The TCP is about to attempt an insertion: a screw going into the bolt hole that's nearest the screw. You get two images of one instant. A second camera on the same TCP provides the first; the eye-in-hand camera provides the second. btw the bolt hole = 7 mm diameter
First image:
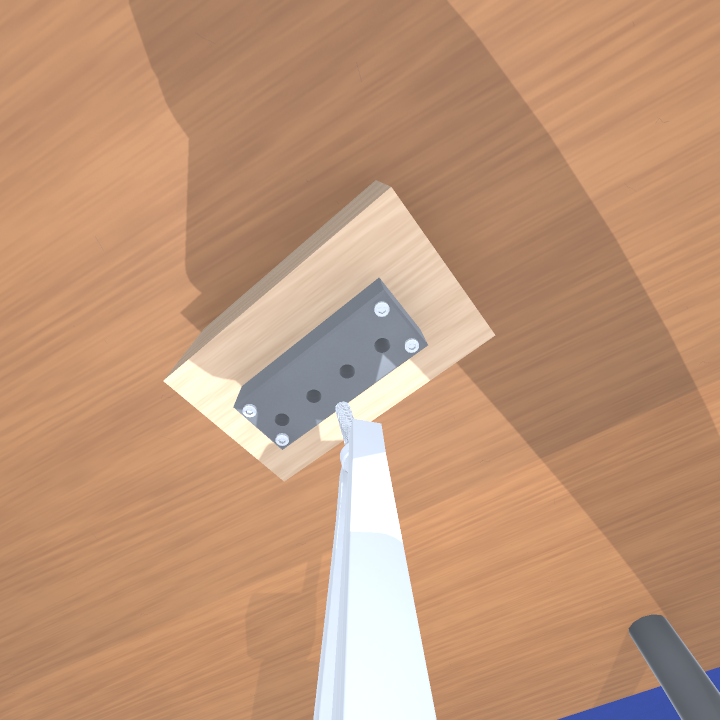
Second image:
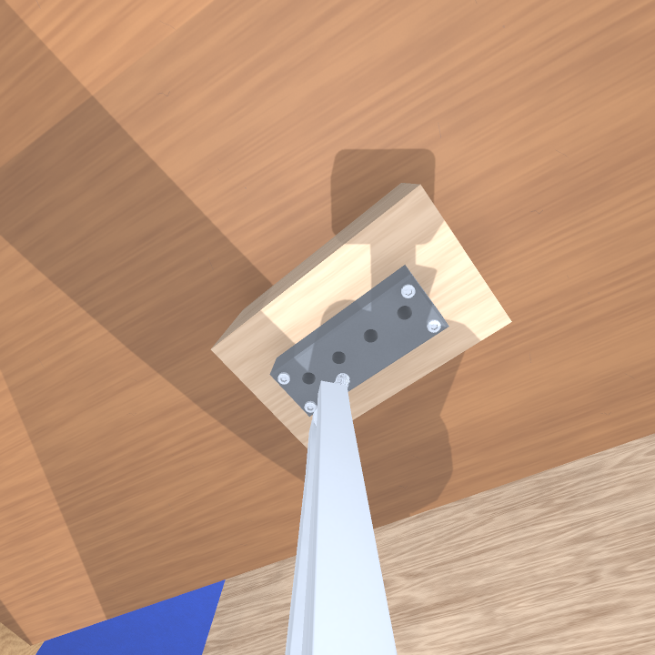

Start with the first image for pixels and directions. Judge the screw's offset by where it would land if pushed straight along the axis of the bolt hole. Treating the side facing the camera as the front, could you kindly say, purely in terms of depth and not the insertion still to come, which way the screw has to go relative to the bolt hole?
Toward the front
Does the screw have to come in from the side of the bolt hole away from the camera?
Yes
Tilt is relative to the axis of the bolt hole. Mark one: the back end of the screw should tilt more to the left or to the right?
left
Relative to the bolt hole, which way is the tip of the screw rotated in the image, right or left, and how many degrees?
Left, 9 degrees
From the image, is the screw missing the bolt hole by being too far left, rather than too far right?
Yes
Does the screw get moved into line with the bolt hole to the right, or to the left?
right
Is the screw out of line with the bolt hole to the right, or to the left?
left
